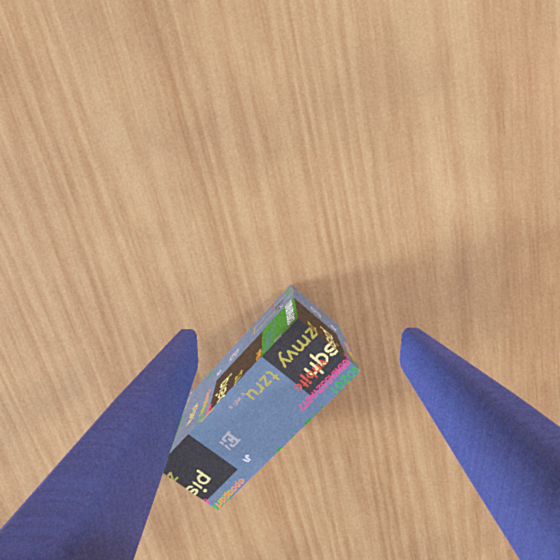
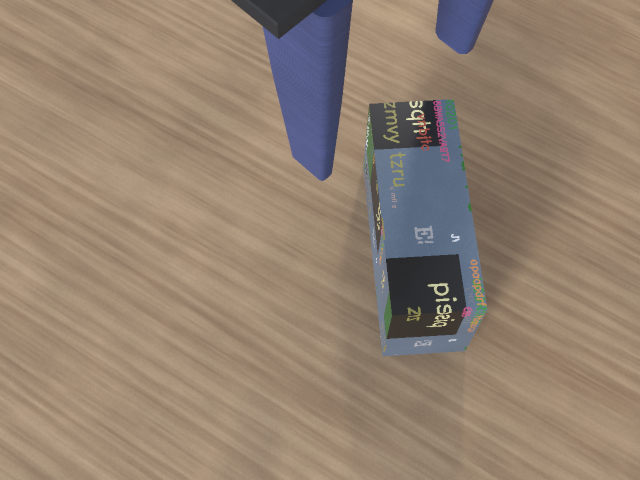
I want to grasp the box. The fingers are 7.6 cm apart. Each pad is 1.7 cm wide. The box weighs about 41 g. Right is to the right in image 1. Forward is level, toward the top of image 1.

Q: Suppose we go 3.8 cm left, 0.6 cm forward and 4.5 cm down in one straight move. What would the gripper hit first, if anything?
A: The box
